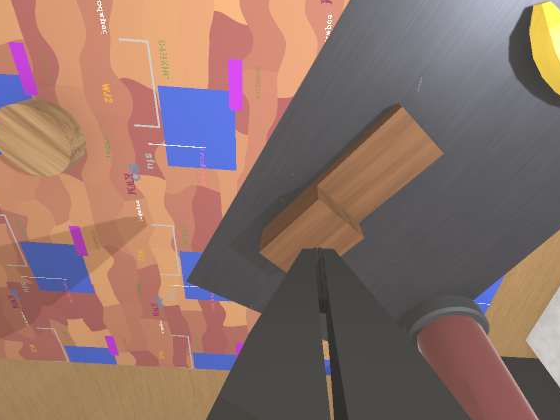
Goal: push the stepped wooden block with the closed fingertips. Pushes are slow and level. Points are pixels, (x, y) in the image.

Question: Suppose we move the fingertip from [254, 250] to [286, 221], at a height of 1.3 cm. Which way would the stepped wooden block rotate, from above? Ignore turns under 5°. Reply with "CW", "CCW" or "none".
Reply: CW
